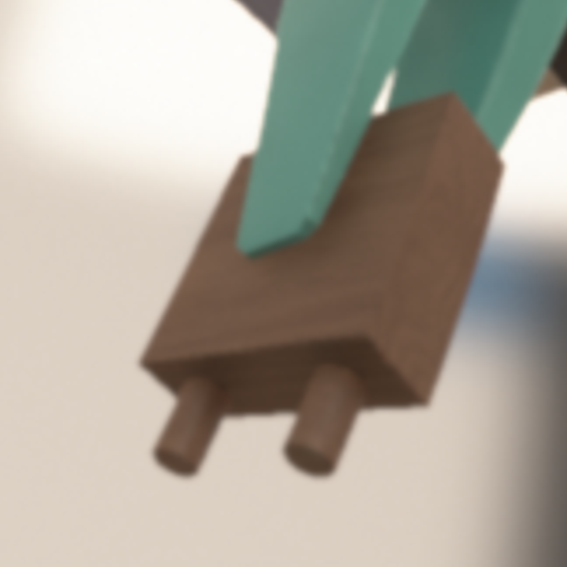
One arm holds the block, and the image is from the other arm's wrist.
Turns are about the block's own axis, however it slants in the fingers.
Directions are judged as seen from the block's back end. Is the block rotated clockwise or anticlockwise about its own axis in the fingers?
Anticlockwise
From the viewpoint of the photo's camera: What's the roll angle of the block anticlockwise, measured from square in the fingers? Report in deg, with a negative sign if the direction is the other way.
-7
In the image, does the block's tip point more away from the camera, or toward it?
Toward
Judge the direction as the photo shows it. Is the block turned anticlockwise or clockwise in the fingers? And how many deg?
7° clockwise
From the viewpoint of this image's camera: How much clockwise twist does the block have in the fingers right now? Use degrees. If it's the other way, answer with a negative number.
7
